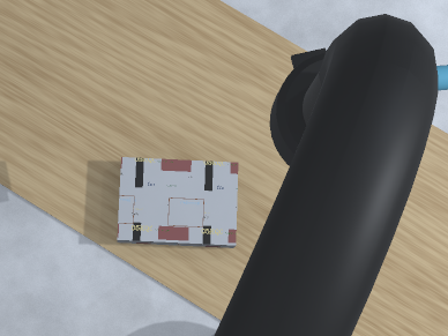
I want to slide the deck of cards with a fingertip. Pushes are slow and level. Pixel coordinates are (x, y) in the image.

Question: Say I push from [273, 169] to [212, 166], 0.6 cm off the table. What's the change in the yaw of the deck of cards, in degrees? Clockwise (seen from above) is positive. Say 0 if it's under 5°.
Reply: -16
